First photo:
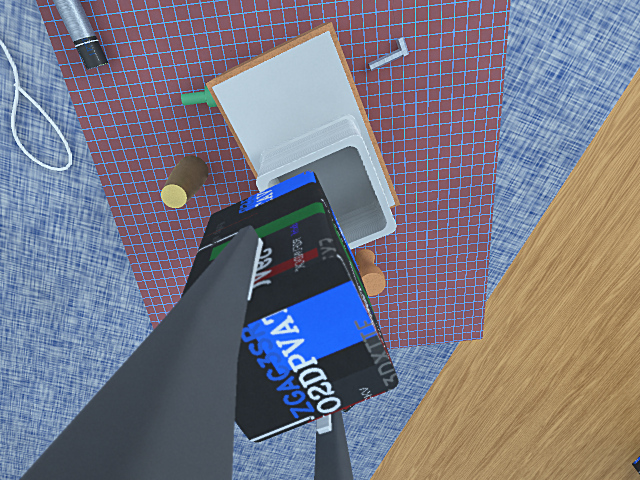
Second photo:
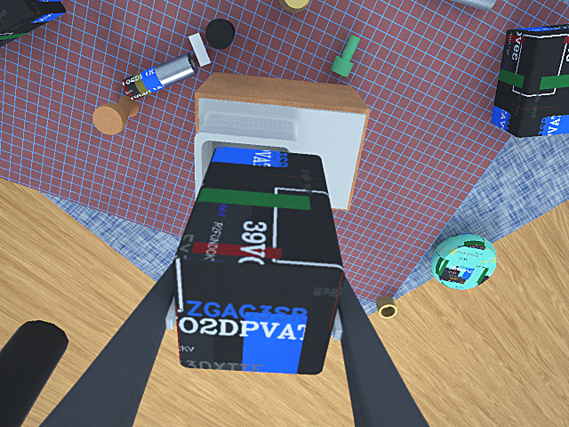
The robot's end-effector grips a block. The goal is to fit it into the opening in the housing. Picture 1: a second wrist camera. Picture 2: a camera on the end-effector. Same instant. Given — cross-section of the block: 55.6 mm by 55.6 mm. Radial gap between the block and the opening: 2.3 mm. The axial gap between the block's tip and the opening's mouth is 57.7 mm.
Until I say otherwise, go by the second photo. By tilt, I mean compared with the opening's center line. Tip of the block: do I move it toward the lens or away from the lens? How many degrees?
Away from the lens, 4°
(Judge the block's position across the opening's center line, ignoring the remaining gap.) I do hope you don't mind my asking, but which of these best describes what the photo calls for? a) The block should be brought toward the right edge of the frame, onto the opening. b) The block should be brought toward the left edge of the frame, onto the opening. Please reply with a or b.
b
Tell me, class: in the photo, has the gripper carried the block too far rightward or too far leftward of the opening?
It has carried it too far rightward.
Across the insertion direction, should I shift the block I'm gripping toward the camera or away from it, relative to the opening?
I should shift it away from the camera.
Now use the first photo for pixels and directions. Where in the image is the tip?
[284, 240]
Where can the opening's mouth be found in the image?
[328, 205]
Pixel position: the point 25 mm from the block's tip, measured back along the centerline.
[286, 264]
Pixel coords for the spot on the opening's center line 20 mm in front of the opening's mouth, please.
[330, 218]
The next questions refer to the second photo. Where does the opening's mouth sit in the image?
[244, 184]
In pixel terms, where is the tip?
[264, 197]
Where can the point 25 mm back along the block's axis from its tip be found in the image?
[263, 223]
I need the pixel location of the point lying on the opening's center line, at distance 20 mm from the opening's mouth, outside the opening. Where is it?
[242, 197]
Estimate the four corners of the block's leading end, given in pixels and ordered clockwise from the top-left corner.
[213, 145], [322, 155], [308, 241], [214, 234]
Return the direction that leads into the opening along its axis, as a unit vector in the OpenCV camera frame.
[-0.01, -0.49, 0.87]
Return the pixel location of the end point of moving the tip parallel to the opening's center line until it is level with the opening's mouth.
[268, 159]
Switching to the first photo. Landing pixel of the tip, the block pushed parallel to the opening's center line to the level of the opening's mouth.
[288, 198]
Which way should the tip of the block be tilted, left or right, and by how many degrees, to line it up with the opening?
Right, 3 degrees
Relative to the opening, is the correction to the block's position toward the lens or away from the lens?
Away from the lens
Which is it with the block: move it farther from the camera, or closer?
Move it farther from the camera, 6.0 mm.
